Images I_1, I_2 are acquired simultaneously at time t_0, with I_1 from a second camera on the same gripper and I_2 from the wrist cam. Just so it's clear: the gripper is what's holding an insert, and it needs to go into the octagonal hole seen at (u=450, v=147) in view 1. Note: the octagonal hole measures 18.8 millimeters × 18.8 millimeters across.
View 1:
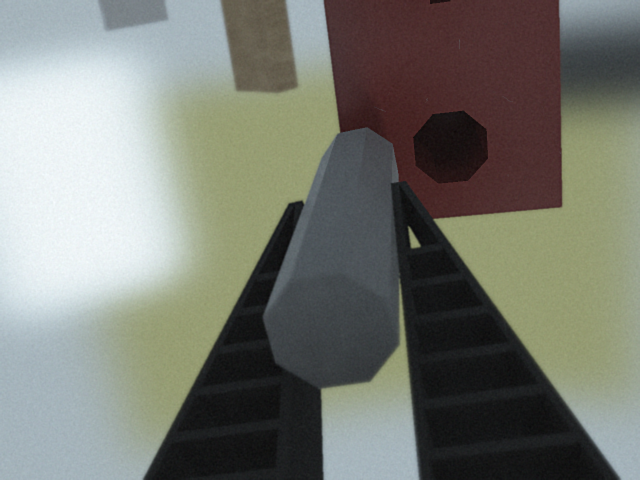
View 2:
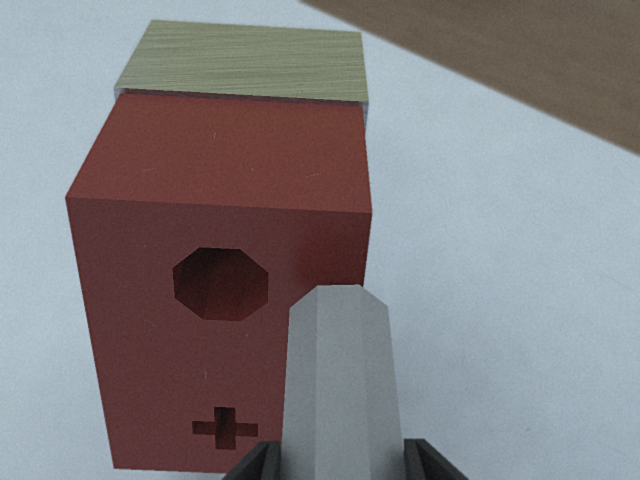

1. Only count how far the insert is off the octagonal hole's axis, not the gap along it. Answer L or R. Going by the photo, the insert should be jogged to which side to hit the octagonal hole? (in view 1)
R

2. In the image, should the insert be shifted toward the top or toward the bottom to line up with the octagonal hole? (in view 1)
Toward the top

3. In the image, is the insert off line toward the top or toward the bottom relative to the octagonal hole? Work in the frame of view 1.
Toward the bottom

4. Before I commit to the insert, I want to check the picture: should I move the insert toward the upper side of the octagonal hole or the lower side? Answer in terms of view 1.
Move it toward the upper side in the picture.
